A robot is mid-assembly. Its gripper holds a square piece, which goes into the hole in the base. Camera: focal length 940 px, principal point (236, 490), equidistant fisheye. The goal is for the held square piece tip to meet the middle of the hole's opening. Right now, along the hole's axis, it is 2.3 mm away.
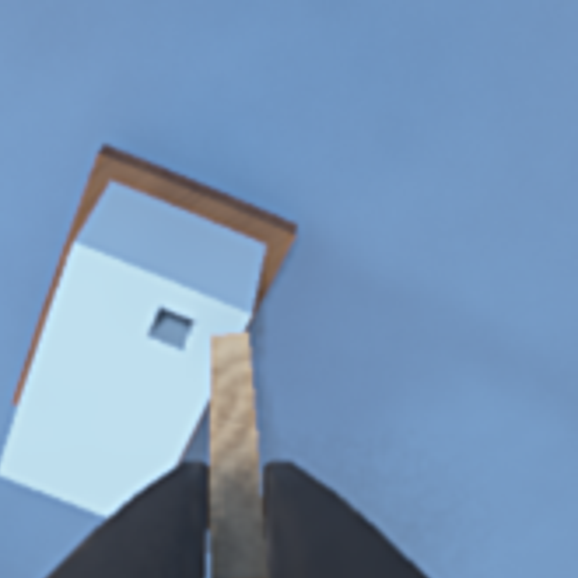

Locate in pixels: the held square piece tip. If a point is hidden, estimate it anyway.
(229, 349)
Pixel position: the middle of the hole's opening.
(171, 329)
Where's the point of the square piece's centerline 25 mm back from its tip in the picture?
(232, 414)
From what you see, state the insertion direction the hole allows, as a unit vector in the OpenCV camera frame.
[0.11, -0.65, 0.75]
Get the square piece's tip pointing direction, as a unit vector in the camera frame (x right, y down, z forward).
[-0.03, -0.59, 0.81]
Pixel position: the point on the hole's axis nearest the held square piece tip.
(169, 335)
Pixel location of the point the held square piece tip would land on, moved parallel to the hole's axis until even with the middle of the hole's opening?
(230, 343)
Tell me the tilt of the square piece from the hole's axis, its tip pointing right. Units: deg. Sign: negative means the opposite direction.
-6.5
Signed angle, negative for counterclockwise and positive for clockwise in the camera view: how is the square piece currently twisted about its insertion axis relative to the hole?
-23.9°
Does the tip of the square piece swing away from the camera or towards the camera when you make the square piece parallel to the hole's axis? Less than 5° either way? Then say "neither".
Towards
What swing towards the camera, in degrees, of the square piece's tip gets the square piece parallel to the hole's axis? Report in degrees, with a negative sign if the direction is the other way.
7.0
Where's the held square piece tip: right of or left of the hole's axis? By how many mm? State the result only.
12.2 mm right
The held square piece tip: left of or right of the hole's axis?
Right
